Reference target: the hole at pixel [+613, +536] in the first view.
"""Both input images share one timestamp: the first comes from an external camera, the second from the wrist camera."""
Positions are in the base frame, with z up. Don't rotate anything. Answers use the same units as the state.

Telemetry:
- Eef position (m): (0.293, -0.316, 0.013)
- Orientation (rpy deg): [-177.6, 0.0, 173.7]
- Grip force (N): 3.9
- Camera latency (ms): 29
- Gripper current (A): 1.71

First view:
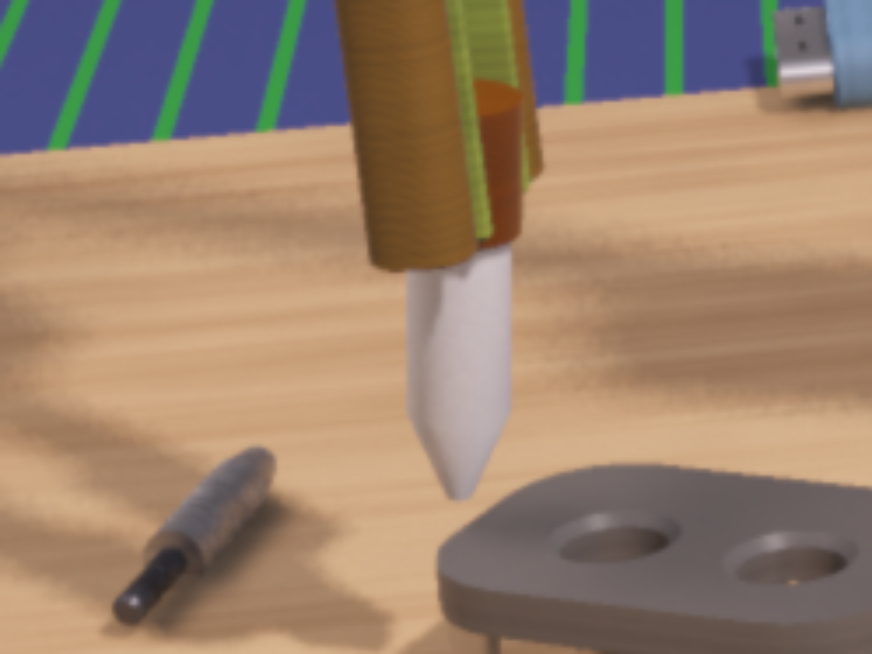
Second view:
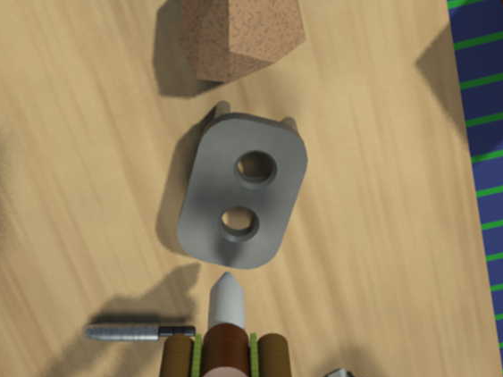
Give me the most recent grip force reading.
3.9 N

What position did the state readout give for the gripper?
(0.293, -0.316, 0.013)

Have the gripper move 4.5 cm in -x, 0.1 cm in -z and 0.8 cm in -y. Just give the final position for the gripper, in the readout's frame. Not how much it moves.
(0.248, -0.324, 0.012)

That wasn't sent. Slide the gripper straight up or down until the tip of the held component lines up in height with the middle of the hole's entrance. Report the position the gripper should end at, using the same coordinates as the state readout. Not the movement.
(0.293, -0.316, 0.010)
